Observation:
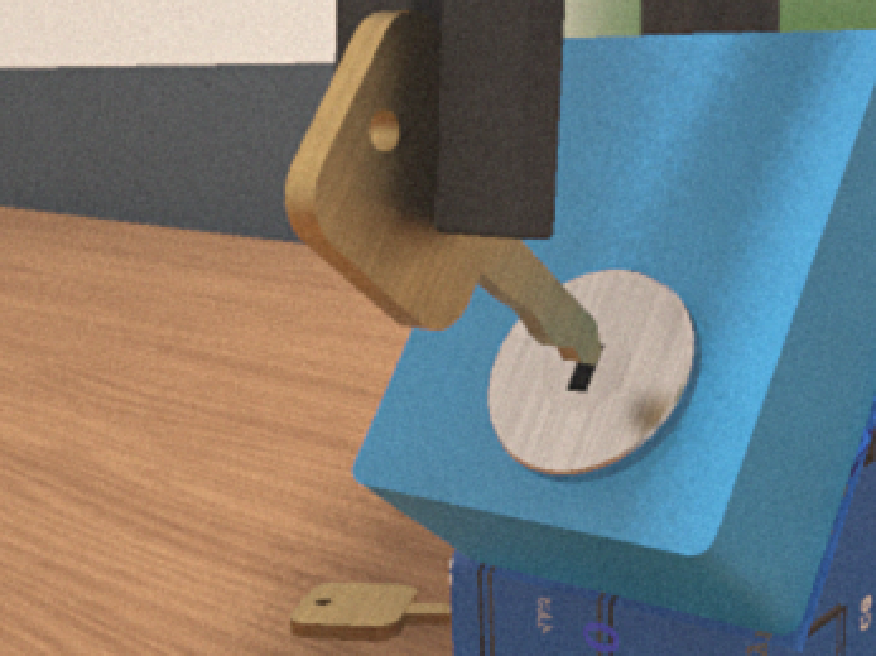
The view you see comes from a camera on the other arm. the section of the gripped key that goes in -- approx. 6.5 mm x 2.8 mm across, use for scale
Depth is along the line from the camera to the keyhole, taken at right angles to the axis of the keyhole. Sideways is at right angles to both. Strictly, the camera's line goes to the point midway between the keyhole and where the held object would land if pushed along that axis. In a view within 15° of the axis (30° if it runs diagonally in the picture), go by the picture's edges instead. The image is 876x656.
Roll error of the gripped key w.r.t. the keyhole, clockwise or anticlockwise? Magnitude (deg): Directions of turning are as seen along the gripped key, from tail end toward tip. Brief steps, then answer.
Across its tip, its midline runs from [586, 363] to [592, 349]
Matched to the keyhole, that would run from [586, 363] to [592, 349]
So it's rolled about 0°
Answer: 0°
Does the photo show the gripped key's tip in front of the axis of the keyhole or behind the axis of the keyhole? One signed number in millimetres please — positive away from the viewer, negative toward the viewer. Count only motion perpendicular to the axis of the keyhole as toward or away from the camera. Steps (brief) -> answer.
Tip at [589, 356], keyhole at [585, 367]
Gap along the axis ≈ 7.1 mm
Pushed straight in, it lands at [615, 383]
Its miss has a component of 32.0 px toward the viewer
Scale that way ≈ 6.05 px/mm
Offset = 32.0 / 6.05 = 5.3 mm
Answer: -5.3
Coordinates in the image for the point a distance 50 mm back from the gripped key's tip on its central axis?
[345, 105]
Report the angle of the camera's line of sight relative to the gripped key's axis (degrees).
41°
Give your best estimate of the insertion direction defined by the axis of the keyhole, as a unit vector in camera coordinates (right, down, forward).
[0.47, 0.42, 0.78]
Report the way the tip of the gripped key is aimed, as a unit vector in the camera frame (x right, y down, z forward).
[0.47, 0.42, 0.78]
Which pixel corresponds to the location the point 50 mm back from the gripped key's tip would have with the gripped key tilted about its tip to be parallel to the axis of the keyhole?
[345, 105]
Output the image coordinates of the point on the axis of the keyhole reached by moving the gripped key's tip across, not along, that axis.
[559, 340]
